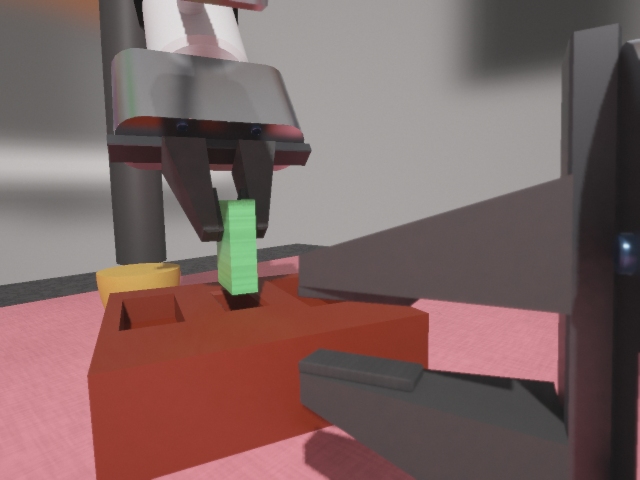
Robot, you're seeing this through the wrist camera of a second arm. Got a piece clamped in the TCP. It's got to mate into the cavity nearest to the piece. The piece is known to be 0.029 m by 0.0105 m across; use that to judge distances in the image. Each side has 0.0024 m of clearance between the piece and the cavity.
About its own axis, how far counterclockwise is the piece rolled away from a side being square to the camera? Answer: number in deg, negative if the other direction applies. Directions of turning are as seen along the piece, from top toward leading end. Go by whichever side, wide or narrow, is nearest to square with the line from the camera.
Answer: 13
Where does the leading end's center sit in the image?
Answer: [236, 286]
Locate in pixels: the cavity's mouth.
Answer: [238, 298]
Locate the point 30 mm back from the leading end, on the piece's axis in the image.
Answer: [234, 218]
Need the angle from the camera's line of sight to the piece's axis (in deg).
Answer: 78 deg
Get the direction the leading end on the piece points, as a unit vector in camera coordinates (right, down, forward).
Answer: [0.02, 0.99, 0.10]
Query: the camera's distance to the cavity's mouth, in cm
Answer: 17.7 cm
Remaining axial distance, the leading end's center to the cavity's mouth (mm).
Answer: 5 mm
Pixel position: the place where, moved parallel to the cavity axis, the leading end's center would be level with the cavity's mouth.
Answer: [237, 297]
